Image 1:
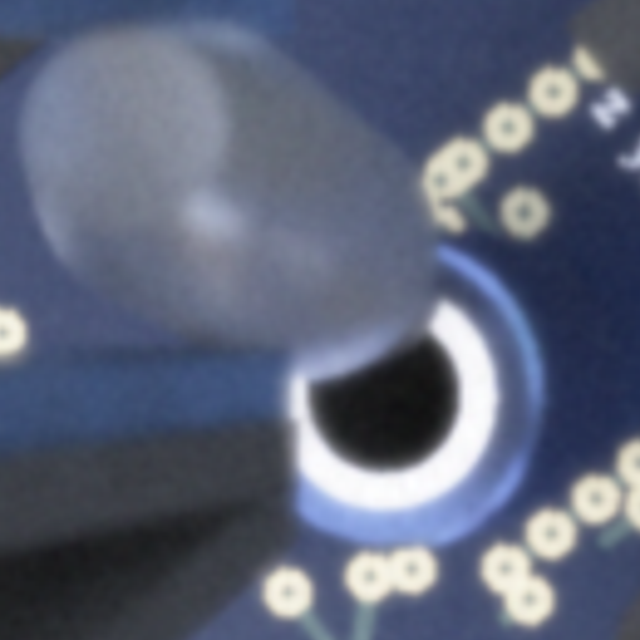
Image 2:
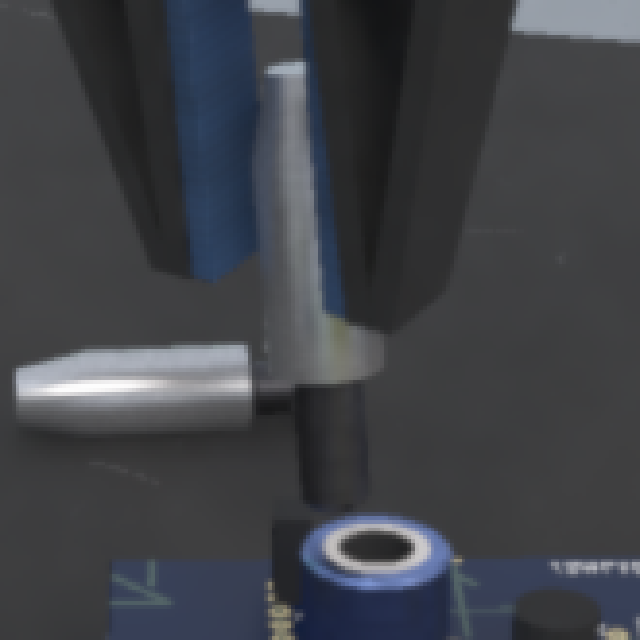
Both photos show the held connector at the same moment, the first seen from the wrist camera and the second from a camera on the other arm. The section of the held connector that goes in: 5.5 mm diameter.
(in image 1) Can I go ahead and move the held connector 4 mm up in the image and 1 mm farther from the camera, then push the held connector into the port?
Not yet. That move goes the wrong way. Tilt the held connector's rear end 8° down in the image and 6° farther from the camera, pivoting on its tip. Shift the held connector 4 mm down in the image and 1 mm farther from the camera. Then push it straight in.
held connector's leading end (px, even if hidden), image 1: (372, 289)
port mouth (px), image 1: (384, 394)
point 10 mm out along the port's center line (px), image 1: (302, 410)
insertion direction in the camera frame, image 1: [0.10, 0.00, 0.99]
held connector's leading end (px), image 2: (336, 505)
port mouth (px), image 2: (376, 547)
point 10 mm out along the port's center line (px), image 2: (379, 430)
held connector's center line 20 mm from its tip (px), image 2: (317, 255)
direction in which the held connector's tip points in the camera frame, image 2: [0.08, 0.97, 0.22]
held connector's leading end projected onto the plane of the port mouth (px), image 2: (336, 532)
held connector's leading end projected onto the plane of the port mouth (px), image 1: (390, 287)
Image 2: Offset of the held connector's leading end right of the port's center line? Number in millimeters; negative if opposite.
-3
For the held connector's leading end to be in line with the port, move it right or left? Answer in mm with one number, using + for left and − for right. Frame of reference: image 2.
-3
